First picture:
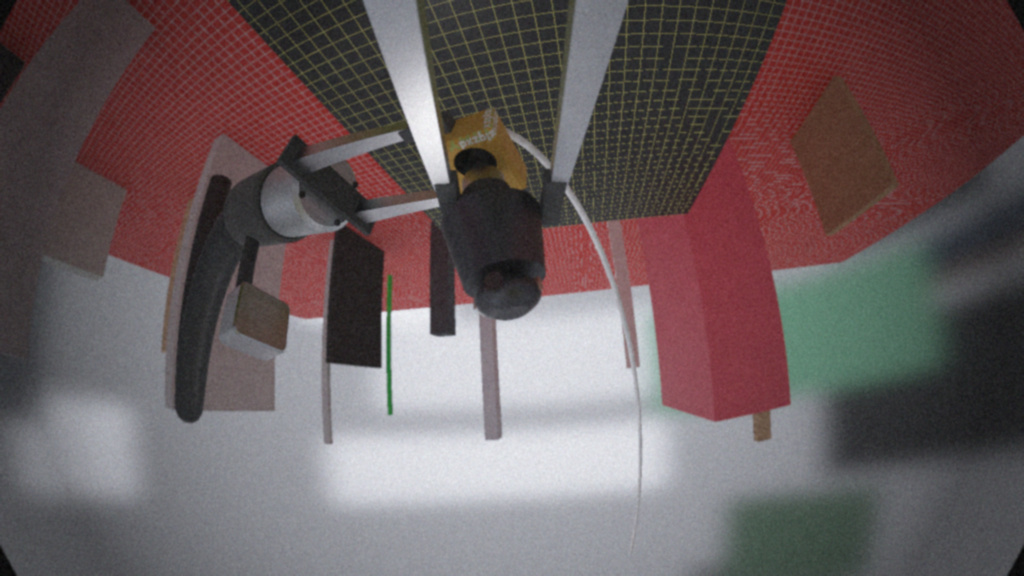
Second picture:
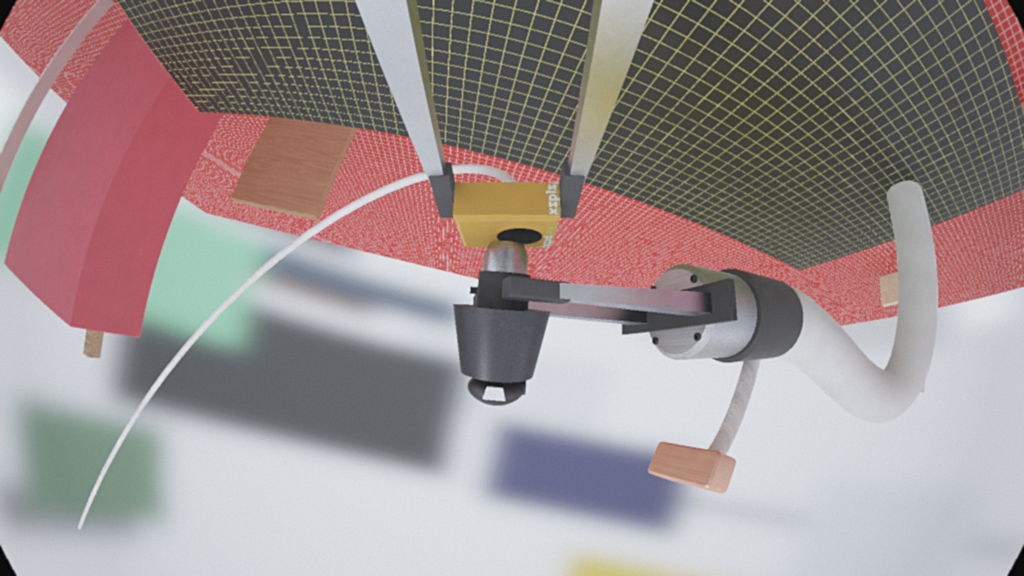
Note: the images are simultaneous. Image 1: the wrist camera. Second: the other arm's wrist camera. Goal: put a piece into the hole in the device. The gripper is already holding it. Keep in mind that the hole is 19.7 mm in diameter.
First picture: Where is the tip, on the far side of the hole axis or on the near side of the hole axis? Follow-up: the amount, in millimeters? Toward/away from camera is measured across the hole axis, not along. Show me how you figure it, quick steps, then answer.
The first picture: tip at (481, 174), hole at (475, 163)
The second picture: tip at (507, 243), hole at (519, 236)
Let g be the gap along the axis, d the offset away from the first picture's camera, and s the offset to the right in the first picture
s ≈ 3.4 mm
In the first picture it looks 4.9 mm out along the axis: 0.7 g + 0.71 d - 0.01 s = 4.9
In the second picture it looks 2.9 mm out along the axis: 0.93 g - 0.19 d + 0.31 s = 2.9
Solving: g = 2.8 mm, d = 4.2 mm
Final answer: 4.2 mm to the far side
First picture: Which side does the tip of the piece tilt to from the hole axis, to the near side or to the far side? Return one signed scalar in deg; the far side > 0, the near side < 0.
+2
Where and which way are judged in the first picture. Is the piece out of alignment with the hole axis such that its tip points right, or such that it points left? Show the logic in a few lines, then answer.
Tip at (481, 174)
50 mm back along its center line: (502, 269)
If it were straight, that would be at (473, 272)
The difference has a component of 28.7 px right
At about 2.67 px/mm, that's 28.7 / 2.67 = 10.7 mm
Its rear end leans asin(10.7 / 50) = 12° that way, so its tip points left
Final answer: Left
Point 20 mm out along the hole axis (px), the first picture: (471, 197)
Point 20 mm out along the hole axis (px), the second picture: (519, 282)
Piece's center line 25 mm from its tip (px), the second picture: (502, 302)
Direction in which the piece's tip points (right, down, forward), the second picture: [0.08, -1.00, 0.02]
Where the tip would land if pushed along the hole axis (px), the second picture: (507, 237)
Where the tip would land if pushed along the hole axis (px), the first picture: (482, 170)
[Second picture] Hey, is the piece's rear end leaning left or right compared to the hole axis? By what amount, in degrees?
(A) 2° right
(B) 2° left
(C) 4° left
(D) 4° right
C
